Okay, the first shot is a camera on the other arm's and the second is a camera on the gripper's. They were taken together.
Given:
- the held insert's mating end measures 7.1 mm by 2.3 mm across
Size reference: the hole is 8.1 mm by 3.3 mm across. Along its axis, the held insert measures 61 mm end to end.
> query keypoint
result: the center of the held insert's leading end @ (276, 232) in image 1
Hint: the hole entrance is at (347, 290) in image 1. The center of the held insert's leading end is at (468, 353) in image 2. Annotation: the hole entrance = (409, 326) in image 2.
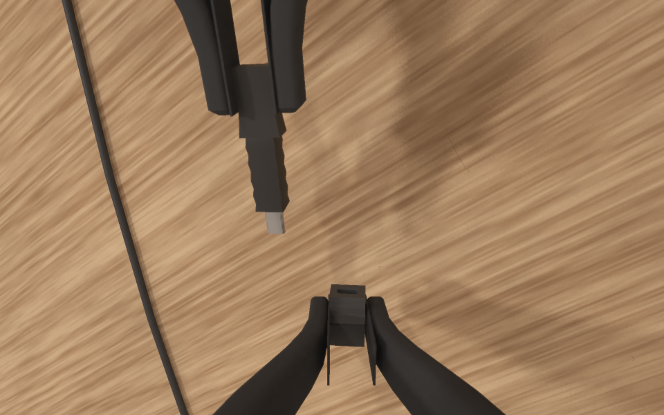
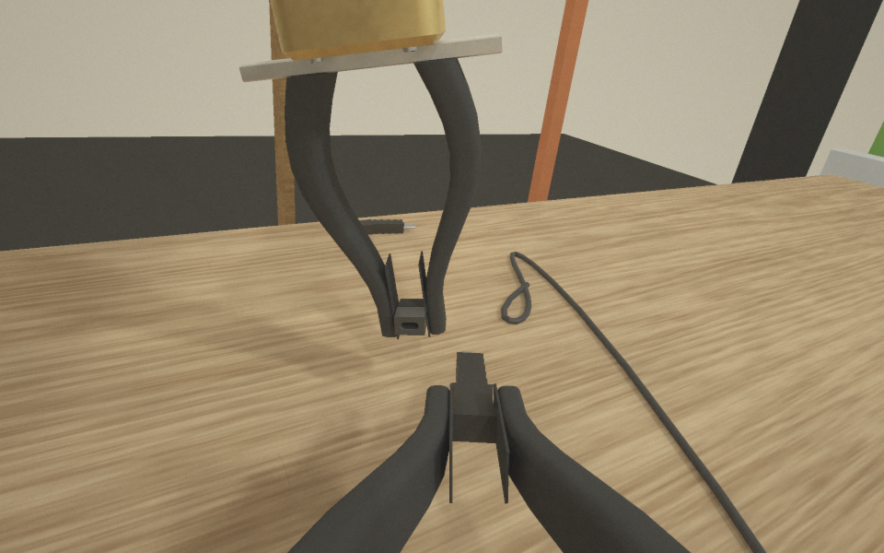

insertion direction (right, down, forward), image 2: [0.05, -0.33, 0.94]
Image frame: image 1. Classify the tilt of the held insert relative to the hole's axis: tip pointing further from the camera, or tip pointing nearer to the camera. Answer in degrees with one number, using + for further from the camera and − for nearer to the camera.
6
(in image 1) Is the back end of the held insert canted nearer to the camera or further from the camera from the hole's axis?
nearer
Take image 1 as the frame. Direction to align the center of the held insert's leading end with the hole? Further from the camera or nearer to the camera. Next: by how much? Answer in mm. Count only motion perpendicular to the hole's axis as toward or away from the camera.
5 mm nearer
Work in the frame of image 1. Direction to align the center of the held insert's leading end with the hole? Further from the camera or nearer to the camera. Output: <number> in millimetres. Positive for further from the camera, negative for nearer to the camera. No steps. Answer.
-5
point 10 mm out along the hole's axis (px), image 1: (347, 268)
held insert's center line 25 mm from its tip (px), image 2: (470, 378)
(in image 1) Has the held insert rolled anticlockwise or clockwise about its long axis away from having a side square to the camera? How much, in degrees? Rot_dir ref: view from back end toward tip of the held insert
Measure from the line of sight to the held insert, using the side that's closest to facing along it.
19 degrees clockwise
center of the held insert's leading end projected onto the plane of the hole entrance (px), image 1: (280, 286)
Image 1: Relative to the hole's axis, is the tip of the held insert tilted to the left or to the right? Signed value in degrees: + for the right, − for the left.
3
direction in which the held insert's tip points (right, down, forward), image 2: [0.02, -0.22, 0.97]
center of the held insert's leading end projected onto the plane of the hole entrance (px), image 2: (468, 329)
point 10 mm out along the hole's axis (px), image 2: (407, 335)
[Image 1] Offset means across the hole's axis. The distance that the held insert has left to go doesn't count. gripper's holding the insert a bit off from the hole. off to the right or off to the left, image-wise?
to the left
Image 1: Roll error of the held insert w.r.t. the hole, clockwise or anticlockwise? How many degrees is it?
3 degrees clockwise
